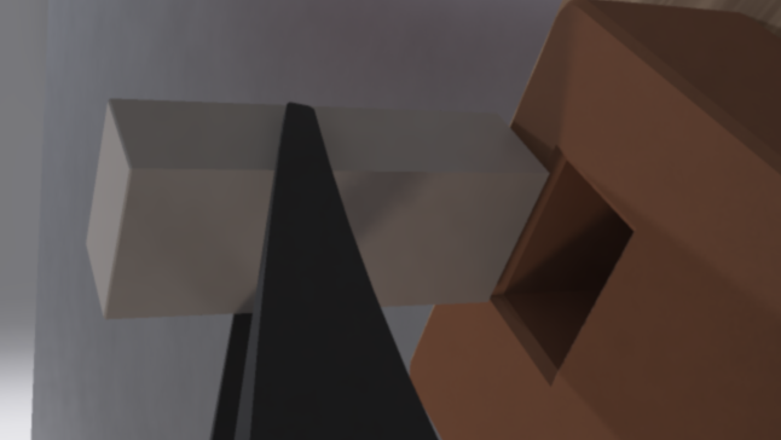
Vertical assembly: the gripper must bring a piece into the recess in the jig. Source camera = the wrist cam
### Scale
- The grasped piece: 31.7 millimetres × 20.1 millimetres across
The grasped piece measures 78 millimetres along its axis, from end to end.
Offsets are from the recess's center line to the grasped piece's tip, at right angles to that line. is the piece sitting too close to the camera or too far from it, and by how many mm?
too far from the camera, 16 mm
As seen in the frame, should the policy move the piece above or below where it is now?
Below
